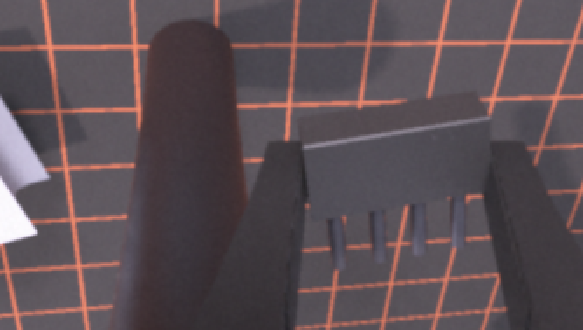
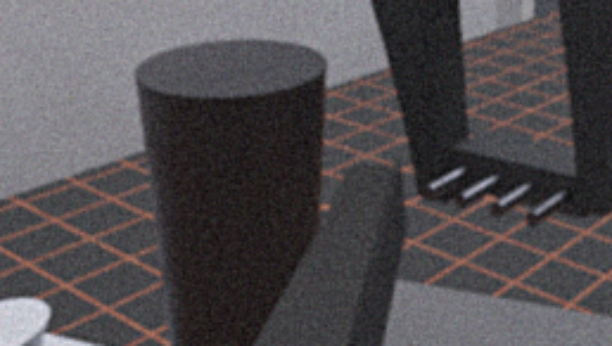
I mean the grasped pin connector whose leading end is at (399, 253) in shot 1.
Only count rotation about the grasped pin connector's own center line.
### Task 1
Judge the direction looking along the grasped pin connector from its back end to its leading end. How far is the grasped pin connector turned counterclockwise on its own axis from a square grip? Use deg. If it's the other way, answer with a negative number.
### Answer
+10
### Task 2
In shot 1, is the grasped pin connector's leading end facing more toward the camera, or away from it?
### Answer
away
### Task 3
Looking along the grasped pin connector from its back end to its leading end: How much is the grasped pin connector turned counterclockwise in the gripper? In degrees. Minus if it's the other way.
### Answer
+10
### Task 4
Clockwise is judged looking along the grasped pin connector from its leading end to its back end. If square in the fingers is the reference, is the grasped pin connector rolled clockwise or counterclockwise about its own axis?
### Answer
clockwise
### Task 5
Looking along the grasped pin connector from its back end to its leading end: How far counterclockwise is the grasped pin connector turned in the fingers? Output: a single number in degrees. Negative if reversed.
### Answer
+10
